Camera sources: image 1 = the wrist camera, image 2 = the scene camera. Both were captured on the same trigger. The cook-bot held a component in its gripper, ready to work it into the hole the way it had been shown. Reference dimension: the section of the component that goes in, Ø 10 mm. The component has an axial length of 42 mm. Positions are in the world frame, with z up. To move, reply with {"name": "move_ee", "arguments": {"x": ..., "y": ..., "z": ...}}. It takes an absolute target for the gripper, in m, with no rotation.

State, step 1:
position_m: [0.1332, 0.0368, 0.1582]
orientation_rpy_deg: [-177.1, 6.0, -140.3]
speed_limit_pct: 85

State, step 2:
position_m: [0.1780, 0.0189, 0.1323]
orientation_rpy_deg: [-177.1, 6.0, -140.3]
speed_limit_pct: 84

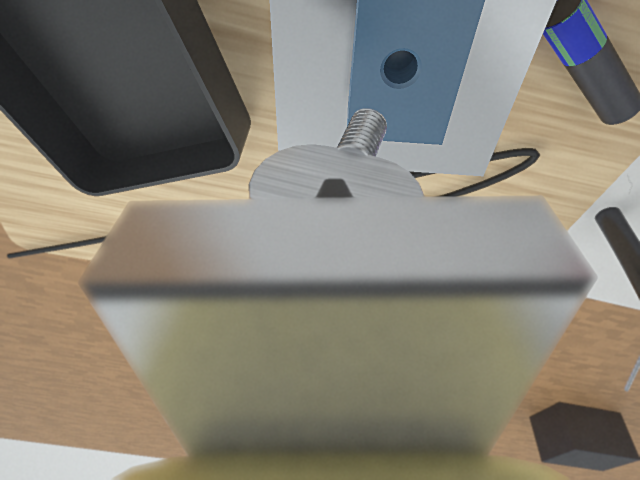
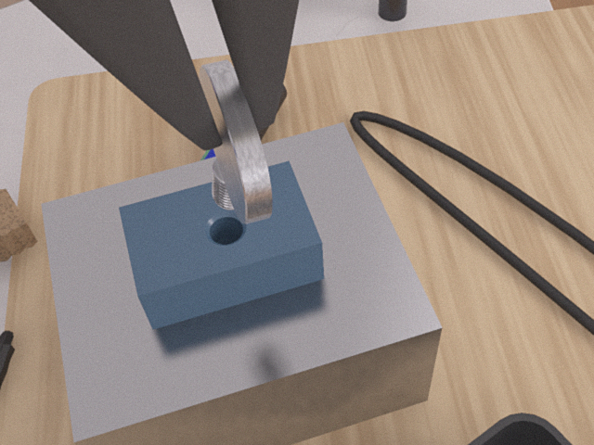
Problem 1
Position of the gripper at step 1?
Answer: [0.1332, 0.0368, 0.1582]

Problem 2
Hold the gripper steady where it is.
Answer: {"name": "move_ee", "arguments": {"x": 0.1780, "y": 0.0189, "z": 0.1323}}

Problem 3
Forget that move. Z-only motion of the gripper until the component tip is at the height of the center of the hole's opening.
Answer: {"name": "move_ee", "arguments": {"x": 0.1780, "y": 0.0189, "z": 0.1049}}
